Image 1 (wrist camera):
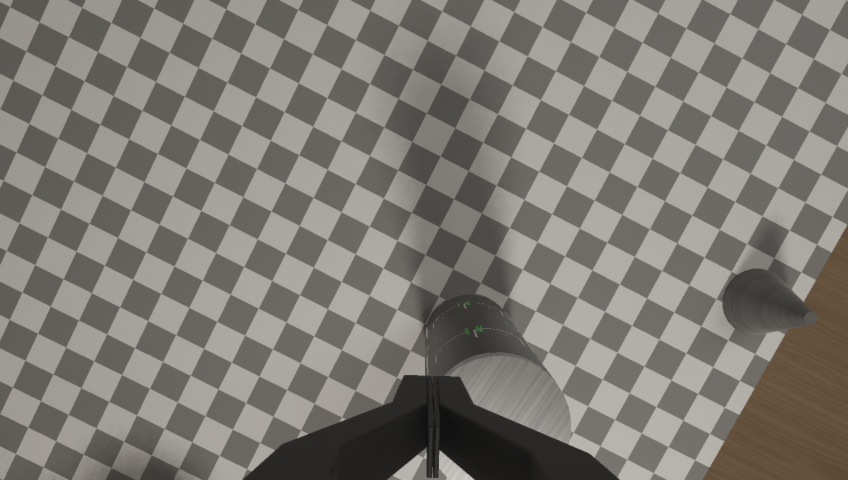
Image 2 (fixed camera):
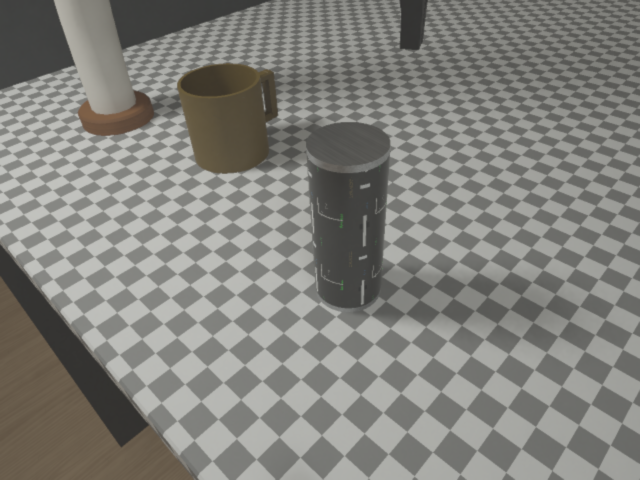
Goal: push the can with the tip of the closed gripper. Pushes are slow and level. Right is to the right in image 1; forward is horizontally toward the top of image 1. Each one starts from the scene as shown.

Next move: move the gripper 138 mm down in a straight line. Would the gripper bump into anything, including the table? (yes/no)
yes

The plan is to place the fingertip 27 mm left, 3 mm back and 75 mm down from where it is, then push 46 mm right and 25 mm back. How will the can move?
It starts to tip over.

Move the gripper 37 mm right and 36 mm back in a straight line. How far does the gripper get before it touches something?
All the way

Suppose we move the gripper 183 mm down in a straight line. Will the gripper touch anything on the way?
Yes

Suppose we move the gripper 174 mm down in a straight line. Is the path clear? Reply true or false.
false
